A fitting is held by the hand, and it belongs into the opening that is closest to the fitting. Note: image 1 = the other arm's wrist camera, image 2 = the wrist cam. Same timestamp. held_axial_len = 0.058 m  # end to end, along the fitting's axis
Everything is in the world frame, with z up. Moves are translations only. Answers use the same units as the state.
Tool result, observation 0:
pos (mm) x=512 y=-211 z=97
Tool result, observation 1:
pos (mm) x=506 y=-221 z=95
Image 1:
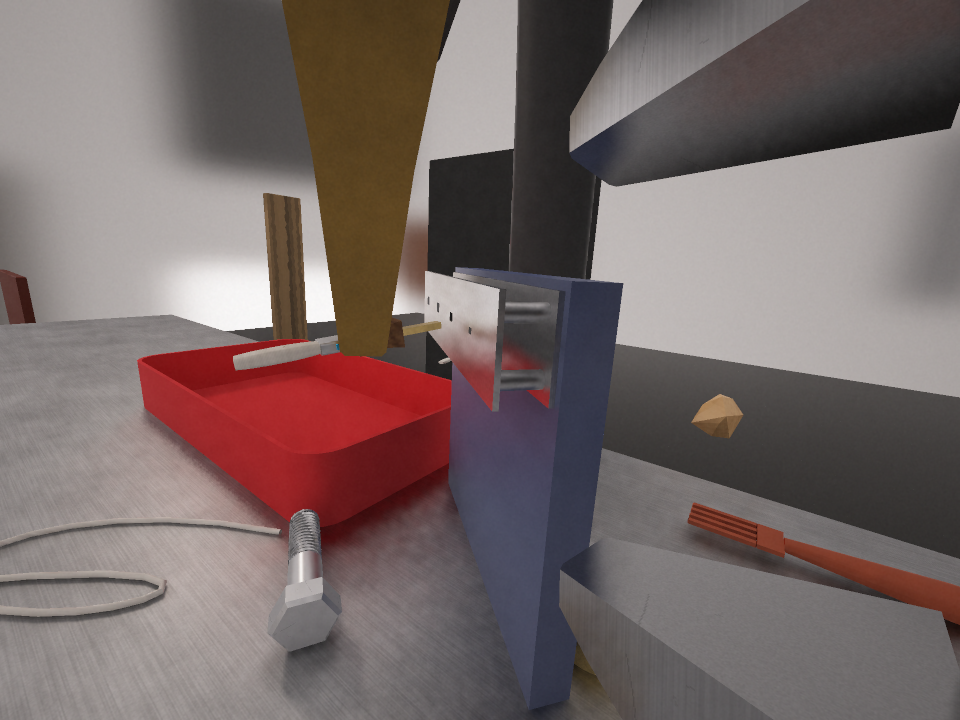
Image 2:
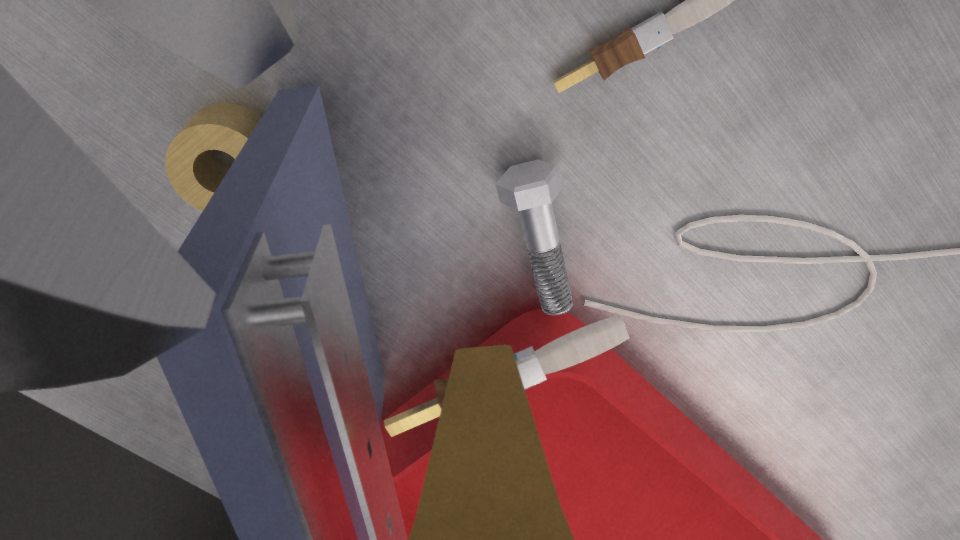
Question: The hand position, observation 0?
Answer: x=512 y=-211 z=97
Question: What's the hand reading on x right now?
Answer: 506 mm
